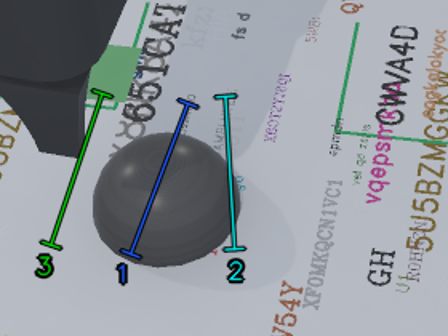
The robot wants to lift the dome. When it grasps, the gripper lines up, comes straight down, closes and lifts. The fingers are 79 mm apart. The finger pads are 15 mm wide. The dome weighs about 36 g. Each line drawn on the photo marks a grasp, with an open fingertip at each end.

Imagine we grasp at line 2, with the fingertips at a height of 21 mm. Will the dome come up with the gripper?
No
